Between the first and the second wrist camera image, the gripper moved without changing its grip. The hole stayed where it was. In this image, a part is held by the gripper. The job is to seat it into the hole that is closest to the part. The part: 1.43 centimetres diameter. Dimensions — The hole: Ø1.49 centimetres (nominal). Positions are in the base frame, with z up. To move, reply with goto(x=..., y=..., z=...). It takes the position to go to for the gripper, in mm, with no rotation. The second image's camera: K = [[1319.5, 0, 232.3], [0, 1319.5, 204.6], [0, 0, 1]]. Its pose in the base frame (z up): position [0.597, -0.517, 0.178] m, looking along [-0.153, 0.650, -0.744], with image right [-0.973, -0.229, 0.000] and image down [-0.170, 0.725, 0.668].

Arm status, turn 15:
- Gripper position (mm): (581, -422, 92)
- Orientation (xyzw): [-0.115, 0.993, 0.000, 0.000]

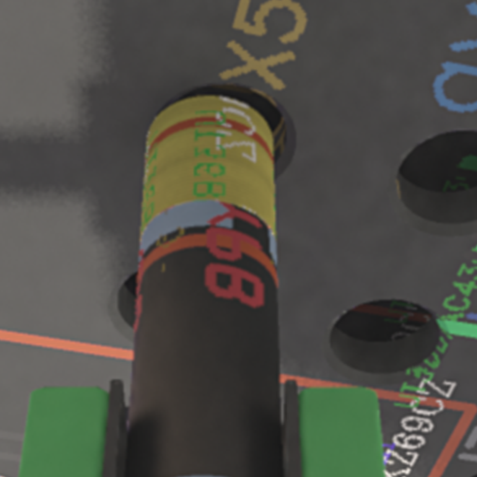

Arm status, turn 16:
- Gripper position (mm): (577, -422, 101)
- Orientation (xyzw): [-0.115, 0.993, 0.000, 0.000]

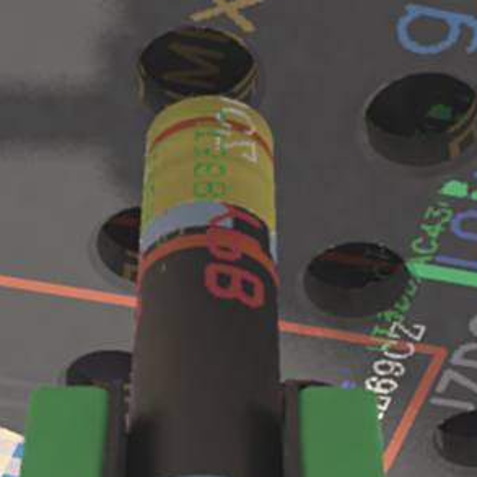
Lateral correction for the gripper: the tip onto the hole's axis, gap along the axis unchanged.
goto(x=579, y=-422, z=101)
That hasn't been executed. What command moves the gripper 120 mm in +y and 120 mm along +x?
goto(x=697, y=-302, z=101)
